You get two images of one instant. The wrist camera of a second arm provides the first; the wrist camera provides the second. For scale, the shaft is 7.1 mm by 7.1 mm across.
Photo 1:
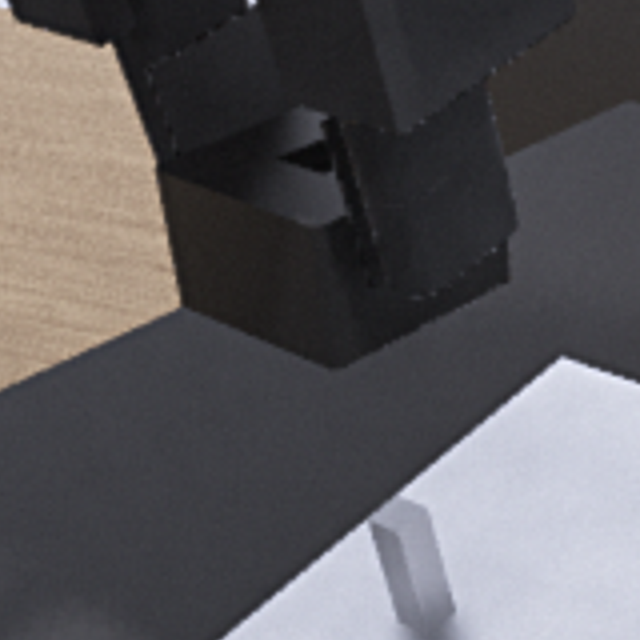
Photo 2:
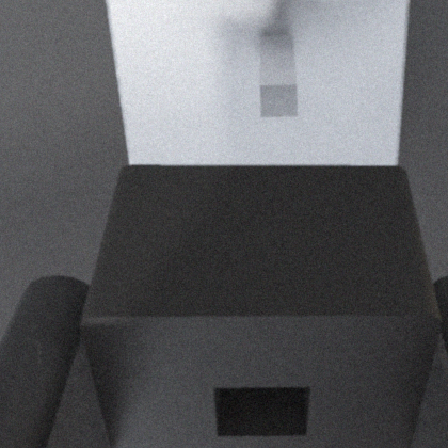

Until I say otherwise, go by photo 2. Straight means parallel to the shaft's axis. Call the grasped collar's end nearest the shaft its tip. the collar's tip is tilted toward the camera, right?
yes
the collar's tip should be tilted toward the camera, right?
no
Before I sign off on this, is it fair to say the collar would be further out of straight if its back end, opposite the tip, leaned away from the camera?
Yes
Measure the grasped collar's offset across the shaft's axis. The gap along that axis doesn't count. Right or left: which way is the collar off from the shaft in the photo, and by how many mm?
Left, 2.9 mm
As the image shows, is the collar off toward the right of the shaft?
No
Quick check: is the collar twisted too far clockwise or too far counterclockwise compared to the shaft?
clockwise
